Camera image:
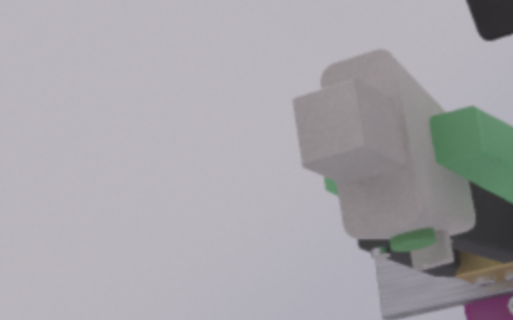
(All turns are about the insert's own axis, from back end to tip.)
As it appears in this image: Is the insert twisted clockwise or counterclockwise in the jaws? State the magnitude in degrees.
Counterclockwise, 3 degrees

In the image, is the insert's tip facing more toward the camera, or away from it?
Toward
